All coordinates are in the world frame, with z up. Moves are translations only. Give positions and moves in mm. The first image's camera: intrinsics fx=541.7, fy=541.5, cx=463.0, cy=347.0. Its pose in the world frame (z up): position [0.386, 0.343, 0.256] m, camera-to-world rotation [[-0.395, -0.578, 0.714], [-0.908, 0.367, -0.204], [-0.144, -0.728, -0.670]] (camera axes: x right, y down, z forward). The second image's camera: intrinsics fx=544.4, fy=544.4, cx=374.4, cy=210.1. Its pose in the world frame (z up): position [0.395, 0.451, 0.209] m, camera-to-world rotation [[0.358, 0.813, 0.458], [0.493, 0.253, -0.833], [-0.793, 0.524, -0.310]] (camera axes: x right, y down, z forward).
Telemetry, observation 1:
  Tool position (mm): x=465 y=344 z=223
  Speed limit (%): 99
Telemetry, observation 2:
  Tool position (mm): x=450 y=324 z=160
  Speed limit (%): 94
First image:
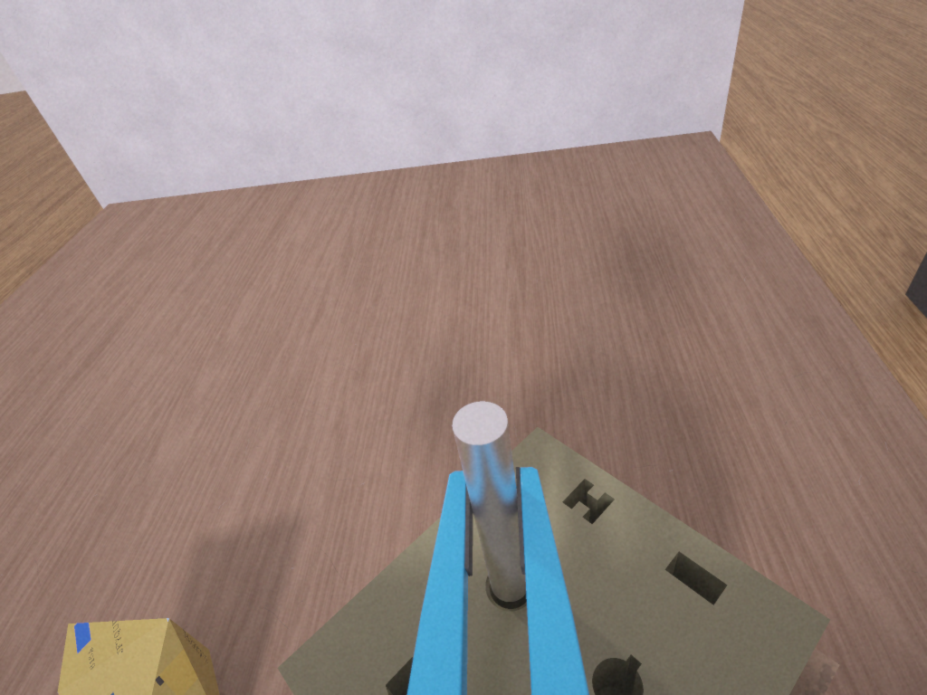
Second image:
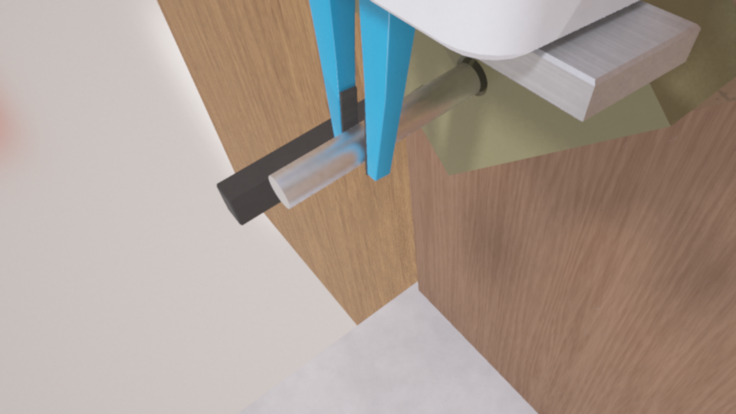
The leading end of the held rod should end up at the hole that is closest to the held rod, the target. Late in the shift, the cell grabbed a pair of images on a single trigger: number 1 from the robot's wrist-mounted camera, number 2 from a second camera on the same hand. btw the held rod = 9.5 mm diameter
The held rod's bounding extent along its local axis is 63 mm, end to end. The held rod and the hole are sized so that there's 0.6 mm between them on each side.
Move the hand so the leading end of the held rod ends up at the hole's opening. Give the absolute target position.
x=450 y=324 z=159
